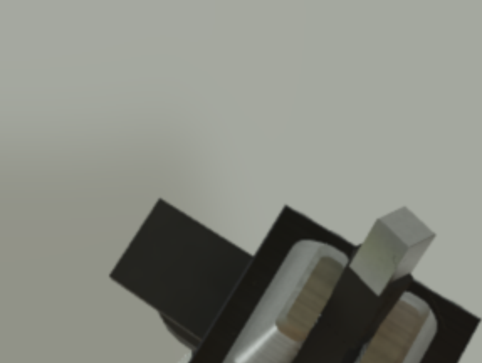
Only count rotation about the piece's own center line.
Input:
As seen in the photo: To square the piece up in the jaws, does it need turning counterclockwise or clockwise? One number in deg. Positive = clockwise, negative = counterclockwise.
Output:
-23
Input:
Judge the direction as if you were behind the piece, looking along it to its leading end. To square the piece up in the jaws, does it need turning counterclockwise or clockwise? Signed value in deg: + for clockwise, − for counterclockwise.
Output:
23
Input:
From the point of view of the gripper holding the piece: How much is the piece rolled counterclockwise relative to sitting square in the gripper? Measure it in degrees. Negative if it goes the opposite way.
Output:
23
